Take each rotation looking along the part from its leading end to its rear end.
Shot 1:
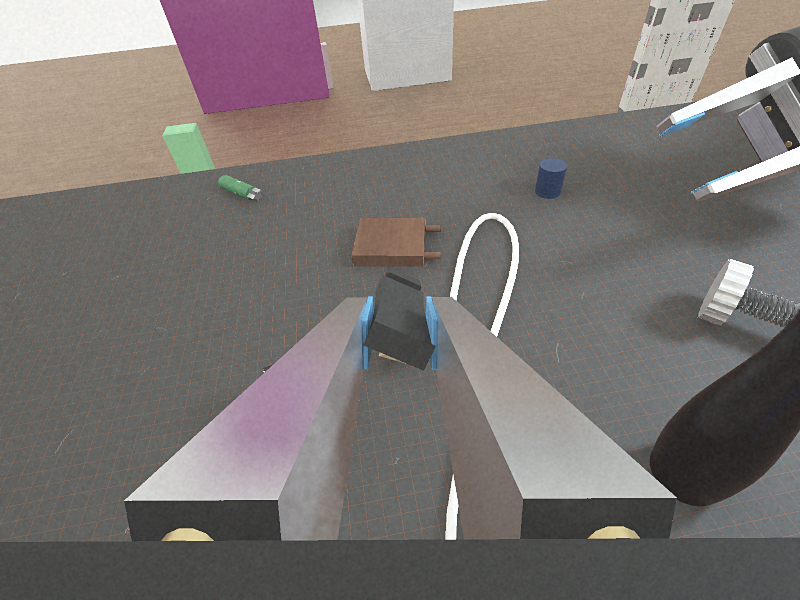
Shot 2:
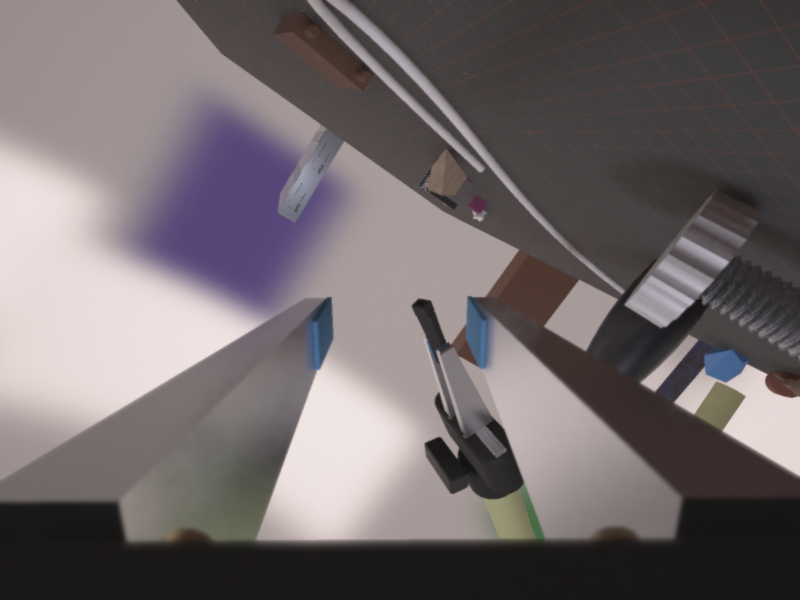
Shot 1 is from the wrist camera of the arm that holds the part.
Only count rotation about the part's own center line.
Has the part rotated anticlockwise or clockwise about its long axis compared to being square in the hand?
anticlockwise
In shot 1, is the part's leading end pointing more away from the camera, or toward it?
away
